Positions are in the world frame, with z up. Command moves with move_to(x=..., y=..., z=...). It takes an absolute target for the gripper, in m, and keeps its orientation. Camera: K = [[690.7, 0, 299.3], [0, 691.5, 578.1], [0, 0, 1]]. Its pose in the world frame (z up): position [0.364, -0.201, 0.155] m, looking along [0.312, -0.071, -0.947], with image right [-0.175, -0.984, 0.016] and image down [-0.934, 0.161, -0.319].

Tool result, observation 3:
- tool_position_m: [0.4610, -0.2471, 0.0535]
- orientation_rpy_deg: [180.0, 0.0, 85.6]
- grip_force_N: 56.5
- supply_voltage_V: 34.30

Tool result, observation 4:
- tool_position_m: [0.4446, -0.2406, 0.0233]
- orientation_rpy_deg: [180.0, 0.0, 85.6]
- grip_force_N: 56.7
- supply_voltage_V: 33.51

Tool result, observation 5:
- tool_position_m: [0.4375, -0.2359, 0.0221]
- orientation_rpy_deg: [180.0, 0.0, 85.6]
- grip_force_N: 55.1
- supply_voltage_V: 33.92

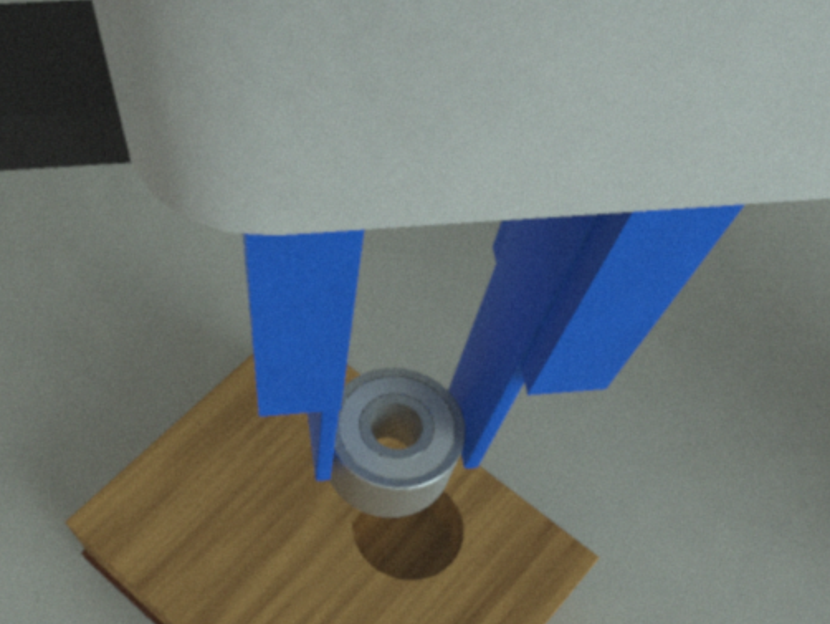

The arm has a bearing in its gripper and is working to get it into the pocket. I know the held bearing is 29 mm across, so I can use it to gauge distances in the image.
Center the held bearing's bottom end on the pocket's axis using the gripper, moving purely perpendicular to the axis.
move_to(x=0.4316, y=-0.2444, z=0.0221)
